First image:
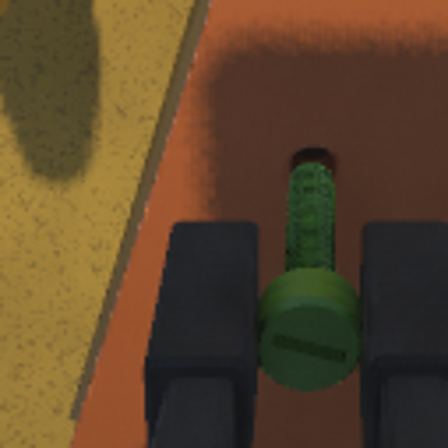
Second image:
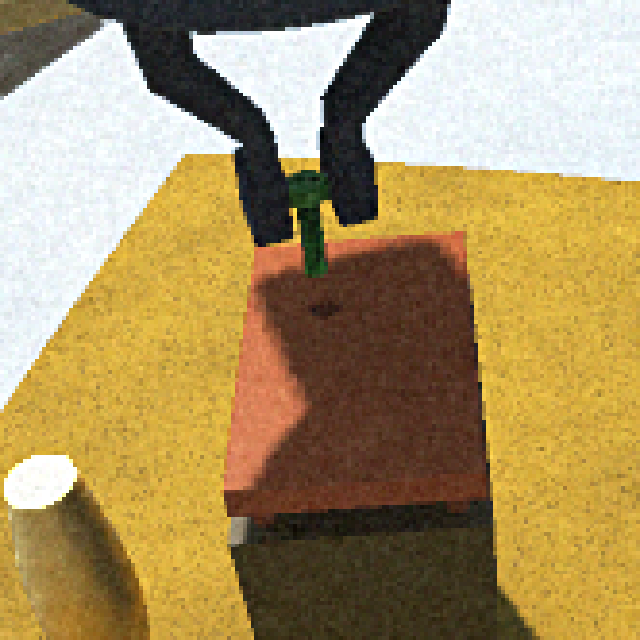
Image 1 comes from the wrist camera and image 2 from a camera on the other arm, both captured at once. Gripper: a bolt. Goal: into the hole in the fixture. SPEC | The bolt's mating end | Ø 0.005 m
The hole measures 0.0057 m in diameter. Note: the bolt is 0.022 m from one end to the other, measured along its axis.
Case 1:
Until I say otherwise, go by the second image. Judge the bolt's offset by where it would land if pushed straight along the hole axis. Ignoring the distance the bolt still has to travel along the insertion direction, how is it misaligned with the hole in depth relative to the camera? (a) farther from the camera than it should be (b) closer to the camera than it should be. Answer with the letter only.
a

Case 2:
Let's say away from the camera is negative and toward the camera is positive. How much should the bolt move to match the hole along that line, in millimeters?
+3.7 mm

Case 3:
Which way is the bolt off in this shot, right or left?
It's off to the left.

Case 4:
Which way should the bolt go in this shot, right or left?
It should go right.
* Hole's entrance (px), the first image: (313, 172)
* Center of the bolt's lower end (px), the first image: (311, 181)
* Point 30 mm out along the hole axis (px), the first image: (310, 394)
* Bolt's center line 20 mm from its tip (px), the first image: (309, 327)
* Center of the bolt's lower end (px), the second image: (316, 270)
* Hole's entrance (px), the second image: (325, 307)
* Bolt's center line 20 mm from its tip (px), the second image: (305, 189)
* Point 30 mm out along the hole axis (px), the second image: (309, 185)
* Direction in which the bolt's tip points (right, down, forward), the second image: [0.00, 0.67, 0.74]
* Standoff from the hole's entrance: 7.0 mm
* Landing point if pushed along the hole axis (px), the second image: (320, 297)
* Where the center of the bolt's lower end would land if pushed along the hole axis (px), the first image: (312, 143)
